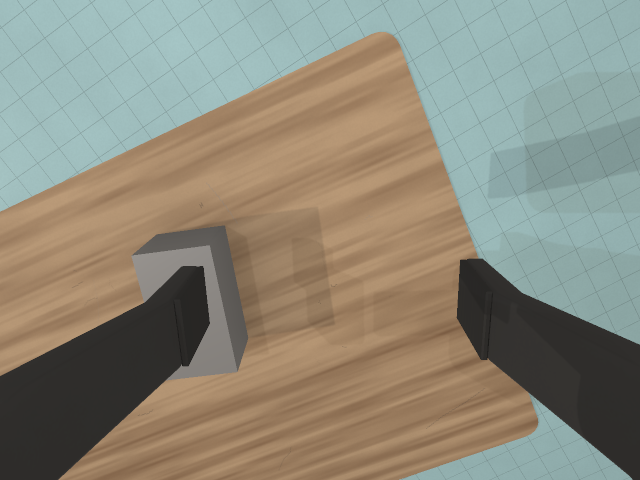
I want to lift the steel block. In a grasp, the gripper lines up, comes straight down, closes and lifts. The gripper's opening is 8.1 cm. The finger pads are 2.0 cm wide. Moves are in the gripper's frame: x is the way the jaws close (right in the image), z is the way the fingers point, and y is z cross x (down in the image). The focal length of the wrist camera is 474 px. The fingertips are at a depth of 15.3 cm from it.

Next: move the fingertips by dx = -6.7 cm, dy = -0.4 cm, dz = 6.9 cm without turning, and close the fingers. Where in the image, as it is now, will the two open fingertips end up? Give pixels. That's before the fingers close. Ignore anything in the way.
(98, 230) and (272, 225)

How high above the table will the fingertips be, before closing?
1.3 cm

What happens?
It's held firmly, and lifts cleanly.

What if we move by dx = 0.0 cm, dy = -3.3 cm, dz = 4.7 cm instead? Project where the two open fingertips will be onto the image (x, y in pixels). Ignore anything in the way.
(226, 172) and (431, 165)

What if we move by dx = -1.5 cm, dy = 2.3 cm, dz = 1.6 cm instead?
(184, 335) and (402, 330)

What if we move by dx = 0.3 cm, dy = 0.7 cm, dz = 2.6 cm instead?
(233, 283) and (447, 278)

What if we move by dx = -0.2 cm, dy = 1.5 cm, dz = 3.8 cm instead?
(228, 290) and (426, 285)

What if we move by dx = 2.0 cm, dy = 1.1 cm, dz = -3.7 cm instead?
(255, 393) and (575, 387)

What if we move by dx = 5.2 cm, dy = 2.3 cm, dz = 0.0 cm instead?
(368, 355) and (611, 350)

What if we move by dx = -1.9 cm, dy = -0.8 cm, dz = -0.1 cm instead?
(146, 274) and (400, 267)
